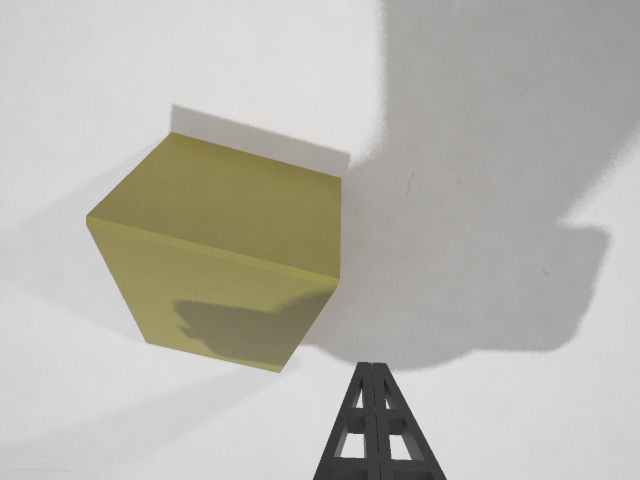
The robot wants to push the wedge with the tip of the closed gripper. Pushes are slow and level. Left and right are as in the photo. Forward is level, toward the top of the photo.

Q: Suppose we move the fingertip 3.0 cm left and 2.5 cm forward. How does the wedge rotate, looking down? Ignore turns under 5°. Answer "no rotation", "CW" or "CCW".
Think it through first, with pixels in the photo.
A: The push goes from (371, 368) to (265, 299).
In the photo, it goes mostly left.
The center of mass is at (229, 268). Projected to the push's height, it's at (227, 273).
The push's line passes through the center of mass.
Pushing left, through the center of mass, slides it with almost no turn.
Answer: no rotation

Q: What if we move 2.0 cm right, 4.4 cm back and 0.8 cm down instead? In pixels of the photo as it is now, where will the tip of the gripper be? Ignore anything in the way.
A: (418, 441)
